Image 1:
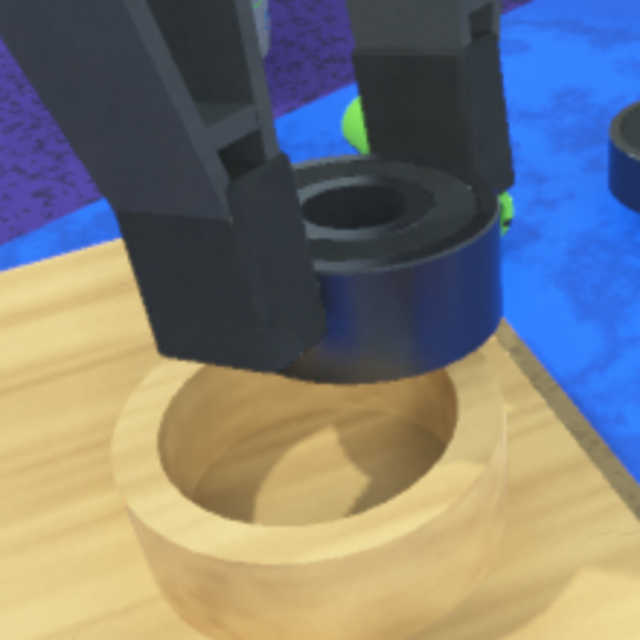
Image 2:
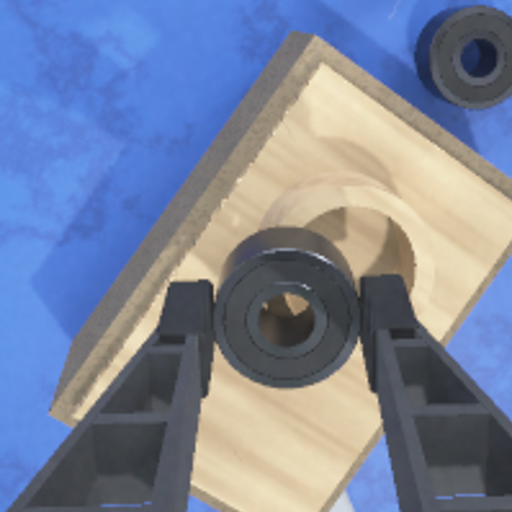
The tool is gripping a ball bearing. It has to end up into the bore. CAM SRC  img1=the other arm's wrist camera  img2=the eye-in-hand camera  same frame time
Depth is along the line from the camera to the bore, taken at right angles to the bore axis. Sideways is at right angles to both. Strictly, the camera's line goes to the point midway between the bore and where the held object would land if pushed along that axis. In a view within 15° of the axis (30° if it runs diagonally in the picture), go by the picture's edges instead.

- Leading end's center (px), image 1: (365, 312)
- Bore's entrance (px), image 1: (308, 417)
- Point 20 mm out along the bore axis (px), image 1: (276, 270)
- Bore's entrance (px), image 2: (350, 273)
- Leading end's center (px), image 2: (286, 292)
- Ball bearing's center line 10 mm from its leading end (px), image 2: (286, 312)
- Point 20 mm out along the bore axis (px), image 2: (372, 308)
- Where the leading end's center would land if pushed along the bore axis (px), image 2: (284, 287)
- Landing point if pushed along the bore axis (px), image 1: (368, 329)
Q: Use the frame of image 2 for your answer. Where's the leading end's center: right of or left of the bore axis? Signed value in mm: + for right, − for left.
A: -16
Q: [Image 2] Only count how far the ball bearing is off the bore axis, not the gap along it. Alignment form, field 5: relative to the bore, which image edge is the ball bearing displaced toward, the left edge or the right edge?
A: Left edge
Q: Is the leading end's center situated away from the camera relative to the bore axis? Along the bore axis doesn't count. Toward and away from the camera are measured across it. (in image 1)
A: Yes
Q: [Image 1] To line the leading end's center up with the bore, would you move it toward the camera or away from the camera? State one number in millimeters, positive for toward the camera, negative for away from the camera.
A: 14
